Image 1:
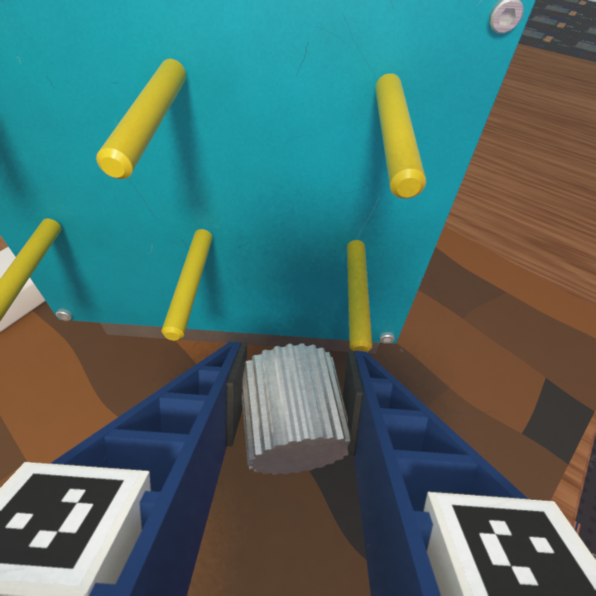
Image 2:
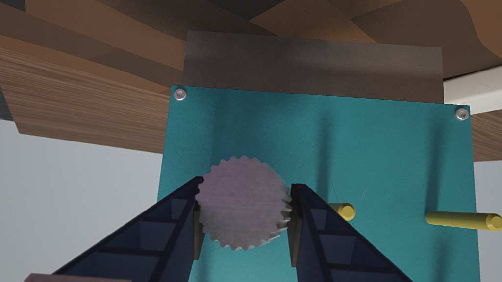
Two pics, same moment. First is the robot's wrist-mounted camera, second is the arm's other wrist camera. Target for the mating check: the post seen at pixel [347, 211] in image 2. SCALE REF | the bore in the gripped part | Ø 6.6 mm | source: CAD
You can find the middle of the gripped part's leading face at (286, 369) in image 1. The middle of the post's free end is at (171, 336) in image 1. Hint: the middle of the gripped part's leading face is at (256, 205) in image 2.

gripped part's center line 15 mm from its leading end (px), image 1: (295, 422)
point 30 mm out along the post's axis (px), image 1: (138, 441)
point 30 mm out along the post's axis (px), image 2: (381, 214)
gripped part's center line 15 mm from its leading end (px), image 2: (246, 202)
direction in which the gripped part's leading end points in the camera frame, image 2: [0.22, 0.23, 0.95]
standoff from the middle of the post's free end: 8 mm
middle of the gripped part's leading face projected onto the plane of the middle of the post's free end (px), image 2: (255, 205)
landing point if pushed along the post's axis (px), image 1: (289, 344)
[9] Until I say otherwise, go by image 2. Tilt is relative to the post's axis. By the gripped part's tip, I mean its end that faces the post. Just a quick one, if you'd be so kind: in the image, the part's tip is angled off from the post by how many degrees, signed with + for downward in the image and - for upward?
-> +3°
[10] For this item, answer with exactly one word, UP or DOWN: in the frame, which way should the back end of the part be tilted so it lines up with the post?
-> DOWN
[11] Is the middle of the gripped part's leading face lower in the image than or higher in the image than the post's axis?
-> higher
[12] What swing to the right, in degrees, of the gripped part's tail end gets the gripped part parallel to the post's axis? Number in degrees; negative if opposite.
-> 13
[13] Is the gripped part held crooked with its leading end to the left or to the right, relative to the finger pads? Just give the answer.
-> right
